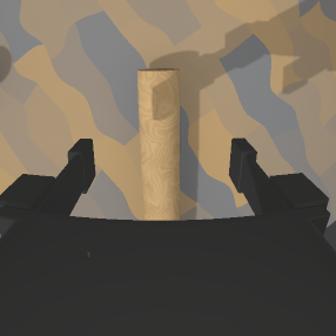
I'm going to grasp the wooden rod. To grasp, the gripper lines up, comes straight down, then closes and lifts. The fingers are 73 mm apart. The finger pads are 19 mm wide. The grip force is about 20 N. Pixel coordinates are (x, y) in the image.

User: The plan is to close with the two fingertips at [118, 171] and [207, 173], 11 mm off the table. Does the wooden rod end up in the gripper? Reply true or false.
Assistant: true
